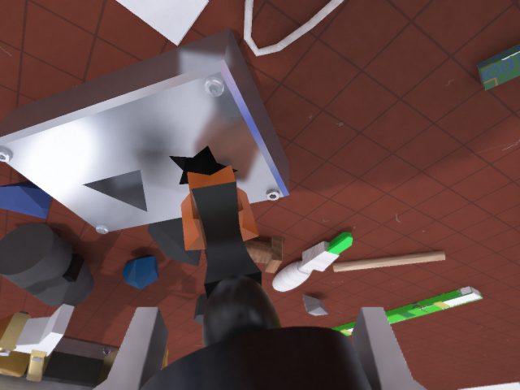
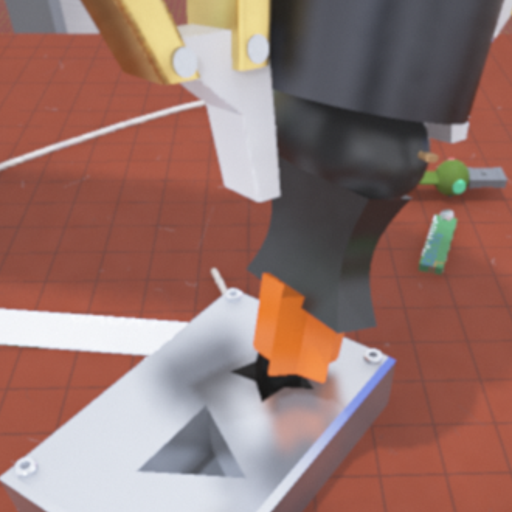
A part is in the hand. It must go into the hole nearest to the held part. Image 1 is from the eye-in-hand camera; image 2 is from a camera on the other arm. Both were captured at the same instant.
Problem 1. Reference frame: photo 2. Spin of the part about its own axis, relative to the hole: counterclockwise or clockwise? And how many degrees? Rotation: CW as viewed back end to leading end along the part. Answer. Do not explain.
Clockwise, 21 degrees
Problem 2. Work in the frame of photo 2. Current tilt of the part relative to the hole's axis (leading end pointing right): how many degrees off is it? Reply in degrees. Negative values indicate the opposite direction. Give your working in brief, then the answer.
Leading end at (295, 361)
50 mm back along its center line: (330, 181)
If it were straight, that would be at (298, 198)
The difference has a component of 33.2 px right
At about 4.23 px/mm, that's 33.2 / 4.23 = 7.8 mm
Its back end leans asin(7.8 / 50) = 9° that way, so its leading end points left
Final answer: -9
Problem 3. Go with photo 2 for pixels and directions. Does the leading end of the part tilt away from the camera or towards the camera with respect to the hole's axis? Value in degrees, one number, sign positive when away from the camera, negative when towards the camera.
-14
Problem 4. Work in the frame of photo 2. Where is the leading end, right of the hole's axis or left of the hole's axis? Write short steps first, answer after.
Leading end at (295, 361), hole at (275, 370)
Gap along the axis ≈ 5.2 mm
Pushed straight in, it lands at (295, 374)
Its miss has a component of 19.7 px right
Scale that way ≈ 3.35 px/mm
Offset = 19.7 / 3.35 = 5.9 mm
Final answer: Right
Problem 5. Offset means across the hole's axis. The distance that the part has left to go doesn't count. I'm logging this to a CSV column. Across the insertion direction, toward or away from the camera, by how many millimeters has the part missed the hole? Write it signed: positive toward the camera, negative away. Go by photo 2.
1.5
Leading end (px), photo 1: (212, 189)
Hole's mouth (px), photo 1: (202, 170)
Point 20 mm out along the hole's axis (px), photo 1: (194, 213)
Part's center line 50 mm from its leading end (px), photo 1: (236, 309)
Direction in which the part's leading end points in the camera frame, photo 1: [-0.23, -0.69, 0.69]
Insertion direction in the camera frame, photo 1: [0.04, -0.78, 0.62]
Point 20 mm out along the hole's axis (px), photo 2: (274, 317)
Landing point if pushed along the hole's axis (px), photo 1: (214, 179)
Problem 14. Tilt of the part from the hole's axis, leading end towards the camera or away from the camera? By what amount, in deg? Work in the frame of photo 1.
Away, 10 degrees
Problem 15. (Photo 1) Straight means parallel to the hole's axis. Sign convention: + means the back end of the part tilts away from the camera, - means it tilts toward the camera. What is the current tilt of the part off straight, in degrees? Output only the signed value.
-10
